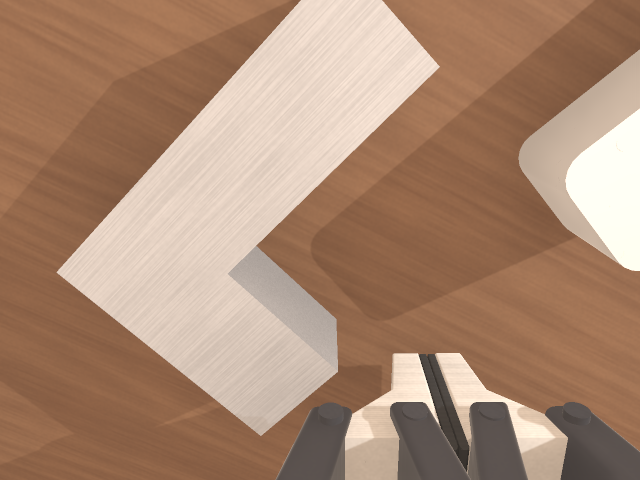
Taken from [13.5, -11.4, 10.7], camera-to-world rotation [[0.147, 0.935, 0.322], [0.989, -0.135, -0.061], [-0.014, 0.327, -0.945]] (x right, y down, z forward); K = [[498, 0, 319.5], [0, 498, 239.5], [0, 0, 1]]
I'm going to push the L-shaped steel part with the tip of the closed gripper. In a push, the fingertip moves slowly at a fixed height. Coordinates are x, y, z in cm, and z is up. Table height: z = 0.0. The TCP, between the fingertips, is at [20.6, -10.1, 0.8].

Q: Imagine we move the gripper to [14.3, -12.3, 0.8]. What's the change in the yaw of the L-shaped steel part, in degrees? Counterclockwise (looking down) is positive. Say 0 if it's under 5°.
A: 18
